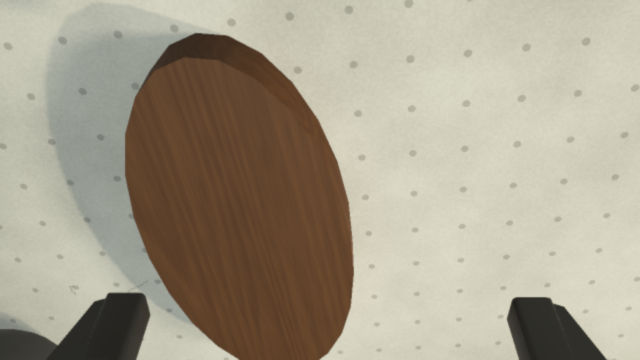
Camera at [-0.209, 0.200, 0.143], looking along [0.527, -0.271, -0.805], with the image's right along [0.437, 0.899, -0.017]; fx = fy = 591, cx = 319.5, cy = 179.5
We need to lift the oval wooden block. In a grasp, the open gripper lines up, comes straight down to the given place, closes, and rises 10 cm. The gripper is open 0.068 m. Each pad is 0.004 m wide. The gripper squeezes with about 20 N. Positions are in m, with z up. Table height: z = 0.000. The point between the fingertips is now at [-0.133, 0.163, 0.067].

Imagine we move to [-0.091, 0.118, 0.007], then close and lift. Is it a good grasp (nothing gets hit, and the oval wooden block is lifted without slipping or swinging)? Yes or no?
Yes

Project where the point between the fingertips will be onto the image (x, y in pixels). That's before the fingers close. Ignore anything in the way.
[261, 282]
